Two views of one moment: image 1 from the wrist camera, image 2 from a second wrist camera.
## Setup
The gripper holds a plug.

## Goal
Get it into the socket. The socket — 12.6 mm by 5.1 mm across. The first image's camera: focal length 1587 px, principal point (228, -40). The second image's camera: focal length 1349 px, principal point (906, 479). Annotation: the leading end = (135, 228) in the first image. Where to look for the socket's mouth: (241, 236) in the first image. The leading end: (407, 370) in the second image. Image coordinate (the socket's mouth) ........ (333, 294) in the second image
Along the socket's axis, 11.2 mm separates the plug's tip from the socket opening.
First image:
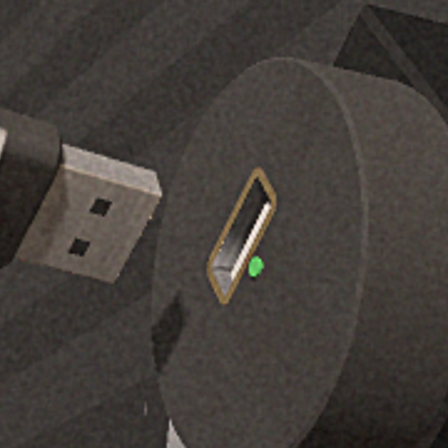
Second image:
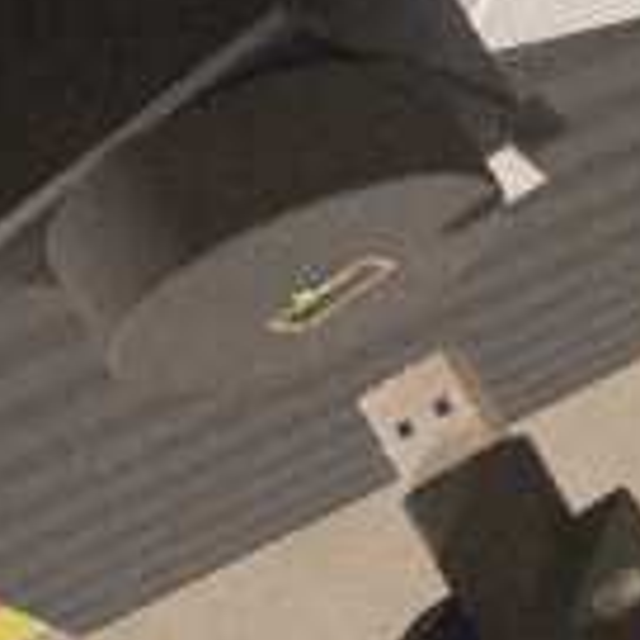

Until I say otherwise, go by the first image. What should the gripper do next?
Swing the plug's tail end 6° down in the image and 3° closer to the camera, pivoting on its leading end. Shift the plug 1.0 mm up in the image and 2.6 mm closer to the camera. Then guide it straight in.
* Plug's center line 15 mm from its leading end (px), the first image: (4, 190)
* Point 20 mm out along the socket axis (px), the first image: (71, 207)
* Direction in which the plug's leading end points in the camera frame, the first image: [0.87, 0.32, 0.38]
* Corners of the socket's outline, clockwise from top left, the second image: (276, 323), (362, 262), (388, 265), (304, 325)
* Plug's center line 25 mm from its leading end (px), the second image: (520, 566)
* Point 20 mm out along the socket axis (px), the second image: (423, 450)
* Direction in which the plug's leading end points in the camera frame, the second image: [-0.48, -0.87, -0.09]
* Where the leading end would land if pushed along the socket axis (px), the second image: (356, 284)
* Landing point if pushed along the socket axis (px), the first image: (228, 243)
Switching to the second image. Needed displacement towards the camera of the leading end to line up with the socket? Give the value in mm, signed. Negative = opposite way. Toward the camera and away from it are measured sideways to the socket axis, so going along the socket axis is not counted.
0.4
